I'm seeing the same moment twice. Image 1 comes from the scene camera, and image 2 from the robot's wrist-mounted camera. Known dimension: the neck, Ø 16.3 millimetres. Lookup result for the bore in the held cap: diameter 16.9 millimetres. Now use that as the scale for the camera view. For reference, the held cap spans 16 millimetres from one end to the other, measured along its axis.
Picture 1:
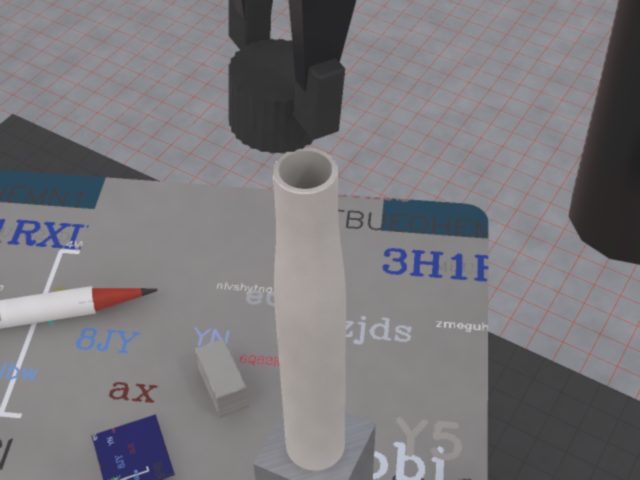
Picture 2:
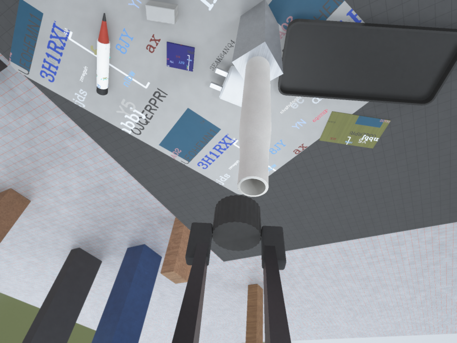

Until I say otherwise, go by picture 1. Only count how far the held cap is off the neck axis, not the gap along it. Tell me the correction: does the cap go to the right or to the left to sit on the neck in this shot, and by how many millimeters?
To the right, 6.6 millimeters
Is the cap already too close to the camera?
No
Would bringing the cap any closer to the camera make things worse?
No
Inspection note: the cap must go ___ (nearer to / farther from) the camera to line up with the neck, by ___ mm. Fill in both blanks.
Nearer to, 4.4 mm
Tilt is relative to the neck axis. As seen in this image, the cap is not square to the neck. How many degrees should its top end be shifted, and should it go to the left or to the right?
4 degrees, to the left
